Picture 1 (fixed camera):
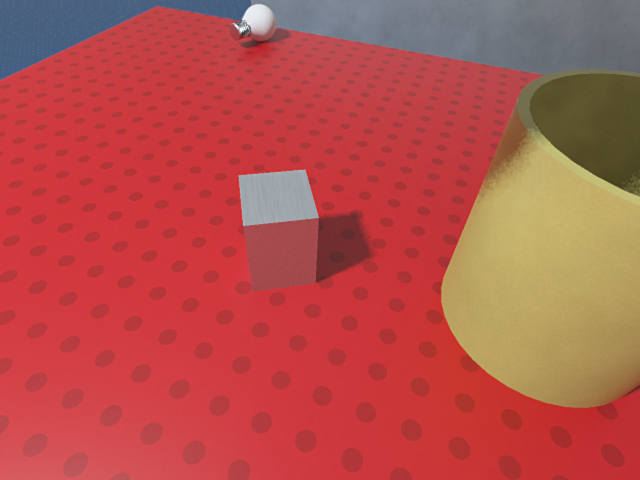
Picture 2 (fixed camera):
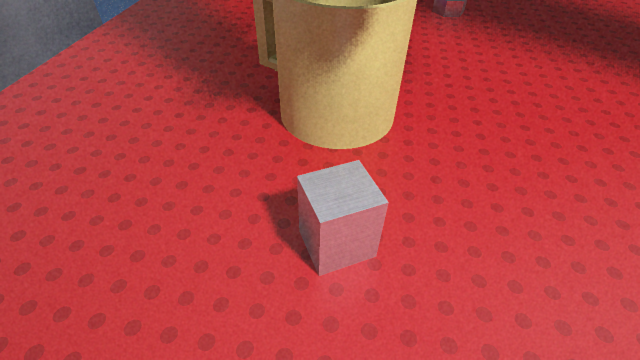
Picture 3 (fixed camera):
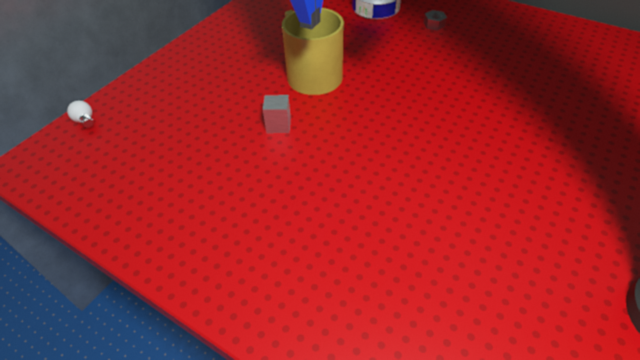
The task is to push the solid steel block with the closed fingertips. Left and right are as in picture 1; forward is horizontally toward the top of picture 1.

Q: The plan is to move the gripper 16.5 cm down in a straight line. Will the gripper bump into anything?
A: Yes.
